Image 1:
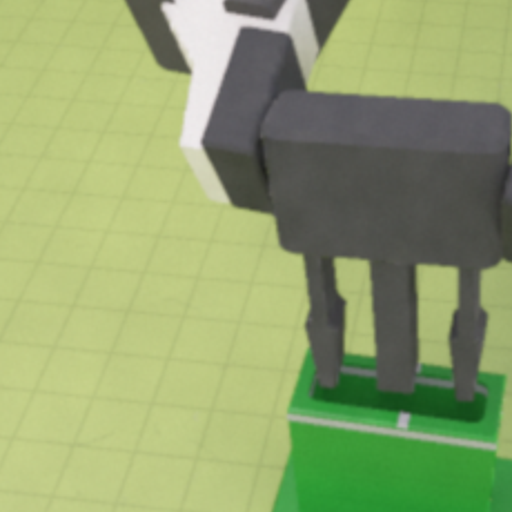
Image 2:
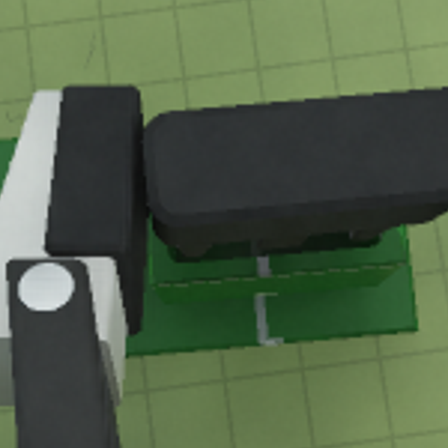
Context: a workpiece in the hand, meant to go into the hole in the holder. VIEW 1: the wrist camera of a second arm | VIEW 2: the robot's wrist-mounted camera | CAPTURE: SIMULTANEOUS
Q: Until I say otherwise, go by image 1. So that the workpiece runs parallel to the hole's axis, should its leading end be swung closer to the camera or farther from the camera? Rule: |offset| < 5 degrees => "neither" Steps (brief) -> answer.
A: Leading end at [399, 376]
30 mm back along its center line: [392, 226]
If it were straight, that would be at [400, 231]
The difference has a component of 5.0 px farther from the camera
At about 4.81 px/mm, that's 5.0 / 4.81 = 1.0 mm
Its rear end leans asin(1.0 / 30) = 2° that way, so its leading end points closer to the camera
Final answer: neither

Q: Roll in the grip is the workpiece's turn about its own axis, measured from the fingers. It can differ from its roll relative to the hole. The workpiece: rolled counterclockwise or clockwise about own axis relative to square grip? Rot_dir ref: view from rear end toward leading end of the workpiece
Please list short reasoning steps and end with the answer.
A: Across its leading end, its midline runs from [323, 368] to [475, 383]
Square in the fingers, that would run from [325, 362] to [474, 389]
So it's rolled about 6° counterclockwise
Final answer: counterclockwise

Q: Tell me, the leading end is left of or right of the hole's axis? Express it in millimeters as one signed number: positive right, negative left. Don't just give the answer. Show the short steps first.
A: Leading end at [399, 376], hole at [398, 390]
Gap along the axis ≈ 3.4 mm
Pushed straight in, it lands at [398, 390]
Its miss has a component of 0.2 px right
Scale that way ≈ 6.16 px/mm
Offset = 0.2 / 6.16 = 0.0 mm
Final answer: 0.0

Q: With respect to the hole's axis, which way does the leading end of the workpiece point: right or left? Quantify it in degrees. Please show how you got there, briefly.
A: Leading end at [399, 376]
30 mm back along its center line: [392, 226]
If it were straight, that would be at [400, 231]
The difference has a component of 8.6 px left
At about 7.26 px/mm, that's 8.6 / 7.26 = 1.2 mm
Its rear end leans asin(1.2 / 30) = 2° that way, so its leading end points right
Final answer: right, 2 degrees
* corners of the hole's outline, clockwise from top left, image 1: [318, 358], [490, 382], [483, 425], [305, 399]
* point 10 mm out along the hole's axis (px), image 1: [399, 348]
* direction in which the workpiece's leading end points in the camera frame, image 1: [0.04, 0.65, 0.76]
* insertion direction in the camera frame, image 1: [0.00, 0.62, 0.78]
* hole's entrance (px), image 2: [273, 221]
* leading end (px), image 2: [274, 219]
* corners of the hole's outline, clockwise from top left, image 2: [163, 197], [377, 178], [384, 245], [168, 264]
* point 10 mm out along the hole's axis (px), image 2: [276, 209]
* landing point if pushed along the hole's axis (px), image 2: [273, 222]
